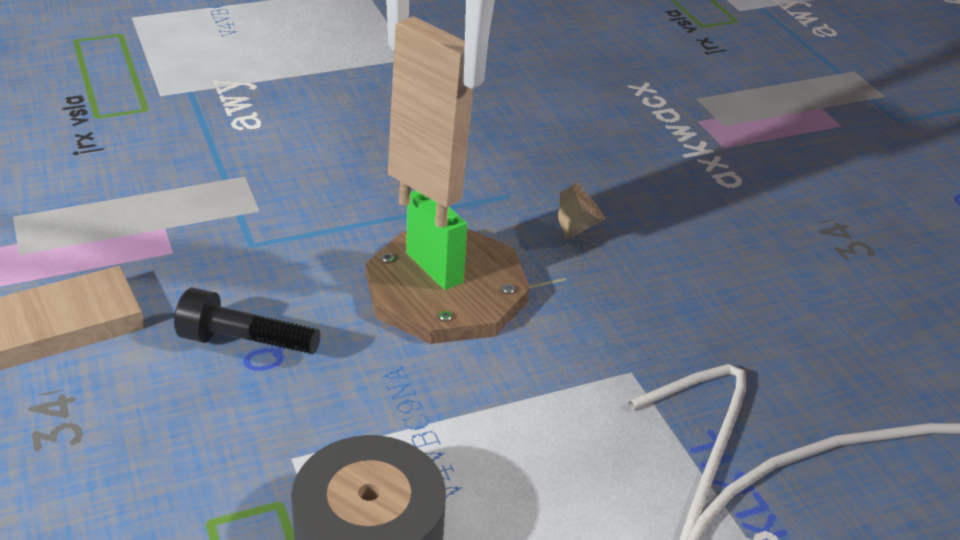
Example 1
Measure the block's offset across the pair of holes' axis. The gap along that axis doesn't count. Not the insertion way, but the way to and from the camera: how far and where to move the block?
5 mm farther from the camera

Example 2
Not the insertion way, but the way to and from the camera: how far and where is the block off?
5 mm too close to the camera

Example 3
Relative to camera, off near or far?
Near

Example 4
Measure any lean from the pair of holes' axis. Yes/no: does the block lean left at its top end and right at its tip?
no

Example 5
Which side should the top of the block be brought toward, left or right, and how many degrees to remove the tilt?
Left, 2.0°

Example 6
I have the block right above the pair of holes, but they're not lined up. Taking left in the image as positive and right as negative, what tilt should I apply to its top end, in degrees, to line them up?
2.0°

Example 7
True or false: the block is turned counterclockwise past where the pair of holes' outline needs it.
True

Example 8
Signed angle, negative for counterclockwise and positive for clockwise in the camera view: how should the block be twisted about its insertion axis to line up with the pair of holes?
13.8°

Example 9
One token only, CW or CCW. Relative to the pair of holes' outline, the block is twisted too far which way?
CCW

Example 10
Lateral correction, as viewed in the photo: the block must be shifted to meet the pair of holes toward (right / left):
Right
